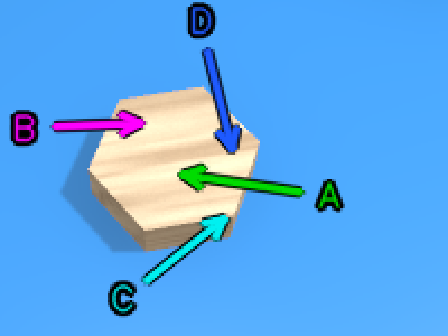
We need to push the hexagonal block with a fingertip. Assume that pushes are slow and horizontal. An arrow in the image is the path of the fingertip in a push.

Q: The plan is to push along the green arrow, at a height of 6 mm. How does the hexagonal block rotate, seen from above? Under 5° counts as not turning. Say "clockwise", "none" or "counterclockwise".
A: none
